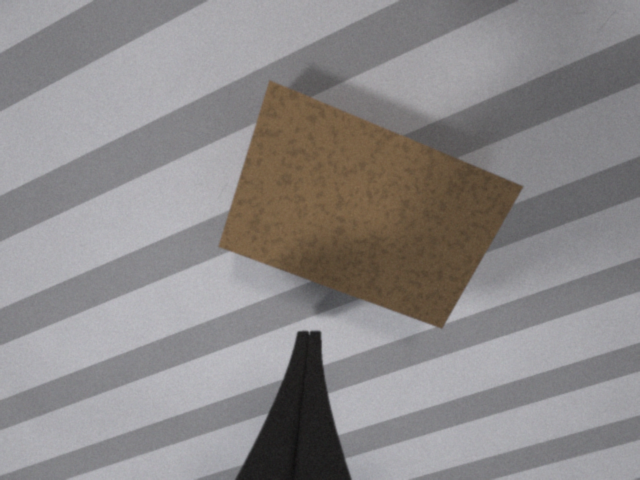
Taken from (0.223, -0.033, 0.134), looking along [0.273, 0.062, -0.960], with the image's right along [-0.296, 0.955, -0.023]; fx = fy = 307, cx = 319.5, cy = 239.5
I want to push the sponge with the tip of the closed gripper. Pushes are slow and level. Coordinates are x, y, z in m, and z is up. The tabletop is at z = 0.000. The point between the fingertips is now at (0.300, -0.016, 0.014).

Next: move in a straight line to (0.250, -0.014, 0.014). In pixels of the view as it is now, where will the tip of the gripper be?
(351, 233)

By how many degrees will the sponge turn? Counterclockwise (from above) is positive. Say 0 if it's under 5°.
0
